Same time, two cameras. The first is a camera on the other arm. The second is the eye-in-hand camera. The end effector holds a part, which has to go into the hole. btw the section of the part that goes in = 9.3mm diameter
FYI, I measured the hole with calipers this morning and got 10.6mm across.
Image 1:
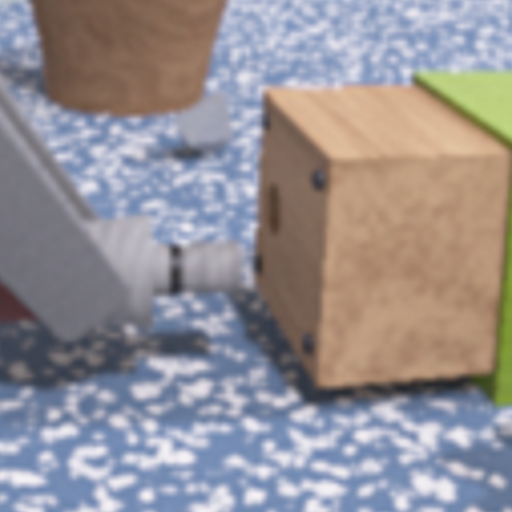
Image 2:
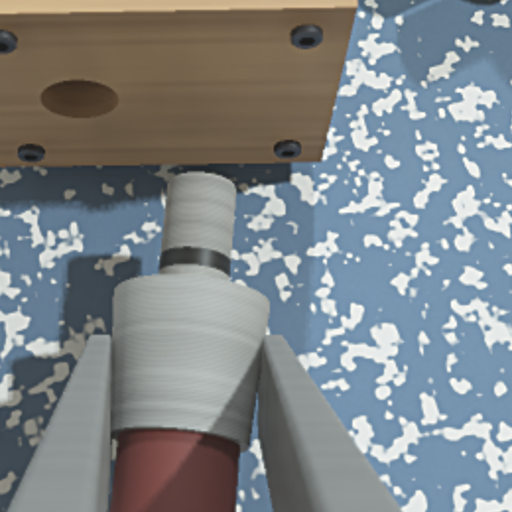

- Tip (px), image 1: [238, 266]
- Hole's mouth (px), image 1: [273, 209]
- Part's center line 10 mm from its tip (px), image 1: [183, 269]
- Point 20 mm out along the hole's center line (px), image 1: [174, 213]
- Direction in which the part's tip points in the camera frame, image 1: [0.98, -0.01, 0.19]
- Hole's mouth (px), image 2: [79, 99]
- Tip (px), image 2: [202, 185]
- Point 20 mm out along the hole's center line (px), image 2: [76, 236]
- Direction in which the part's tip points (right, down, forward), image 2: [0.10, -0.93, 0.36]
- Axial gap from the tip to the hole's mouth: 10.9 mm
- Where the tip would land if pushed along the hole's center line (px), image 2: [200, 114]
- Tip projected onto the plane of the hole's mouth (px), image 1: [294, 262]
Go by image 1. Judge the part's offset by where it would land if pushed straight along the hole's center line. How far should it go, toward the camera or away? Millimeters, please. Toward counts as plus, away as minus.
-13.5 mm
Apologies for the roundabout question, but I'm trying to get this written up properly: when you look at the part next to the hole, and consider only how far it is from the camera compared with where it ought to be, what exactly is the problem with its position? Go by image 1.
It's too close to the camera
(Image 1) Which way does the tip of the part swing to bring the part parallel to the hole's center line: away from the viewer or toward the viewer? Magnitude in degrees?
6 degrees away
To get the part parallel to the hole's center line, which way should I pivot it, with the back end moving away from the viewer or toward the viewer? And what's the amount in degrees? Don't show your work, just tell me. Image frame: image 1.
6 degrees toward
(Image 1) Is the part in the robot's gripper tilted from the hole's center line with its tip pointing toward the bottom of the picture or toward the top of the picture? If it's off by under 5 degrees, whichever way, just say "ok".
ok
